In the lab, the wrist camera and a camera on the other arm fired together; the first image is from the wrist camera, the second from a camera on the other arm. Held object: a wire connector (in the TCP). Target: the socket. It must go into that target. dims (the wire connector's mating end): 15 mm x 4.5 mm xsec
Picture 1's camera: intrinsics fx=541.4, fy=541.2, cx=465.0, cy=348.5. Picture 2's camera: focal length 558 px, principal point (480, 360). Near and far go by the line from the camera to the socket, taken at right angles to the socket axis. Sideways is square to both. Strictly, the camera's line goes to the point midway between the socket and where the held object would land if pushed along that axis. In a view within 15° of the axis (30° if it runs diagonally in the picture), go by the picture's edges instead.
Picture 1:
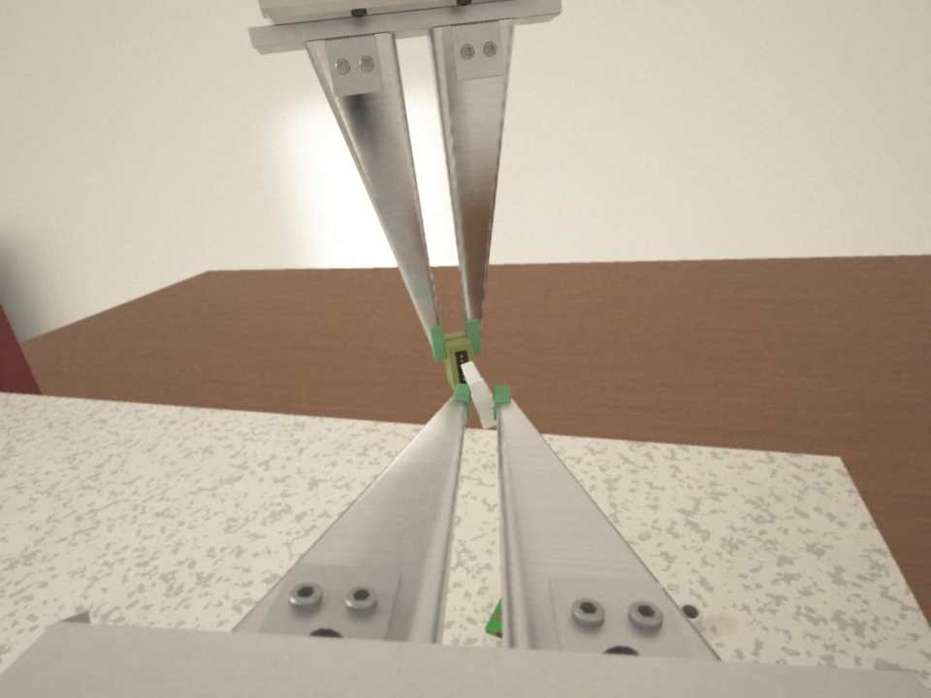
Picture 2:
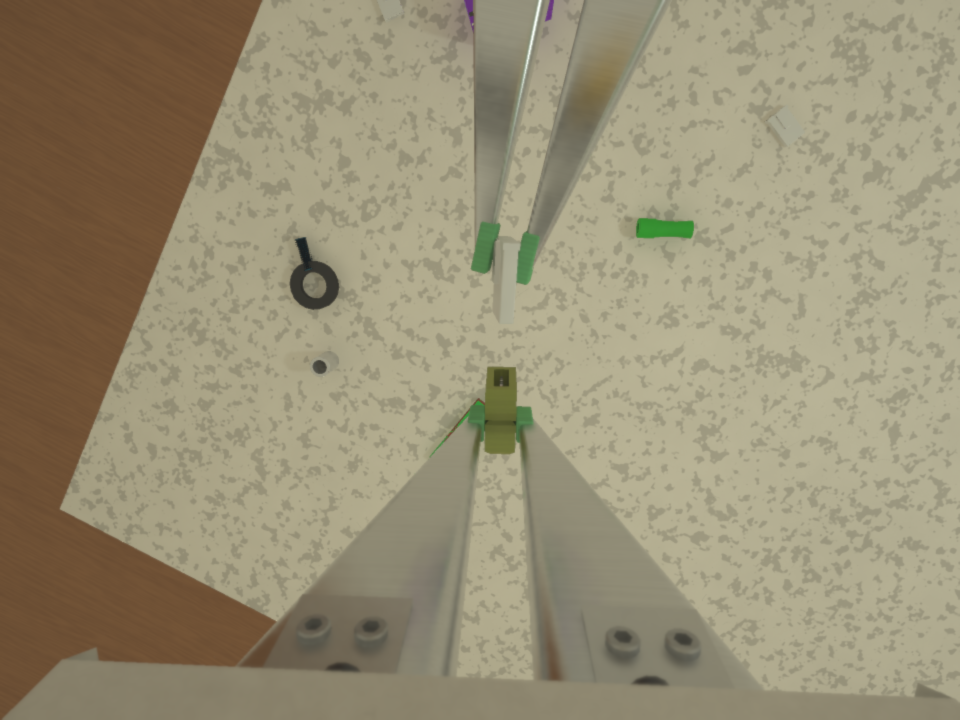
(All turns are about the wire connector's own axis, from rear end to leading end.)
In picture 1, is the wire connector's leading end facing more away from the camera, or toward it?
Away
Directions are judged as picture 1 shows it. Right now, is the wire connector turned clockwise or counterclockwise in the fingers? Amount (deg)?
19 deg counterclockwise
